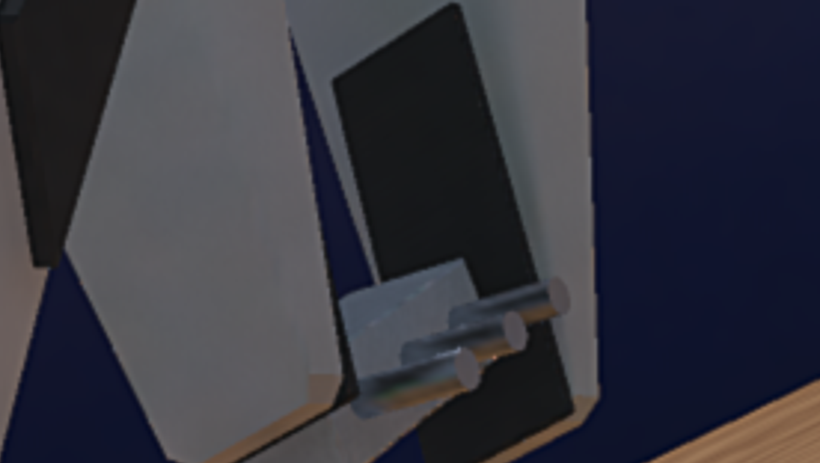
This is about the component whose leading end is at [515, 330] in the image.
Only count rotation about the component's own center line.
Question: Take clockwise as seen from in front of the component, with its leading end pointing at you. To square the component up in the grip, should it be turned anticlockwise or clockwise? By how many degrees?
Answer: 26 deg clockwise
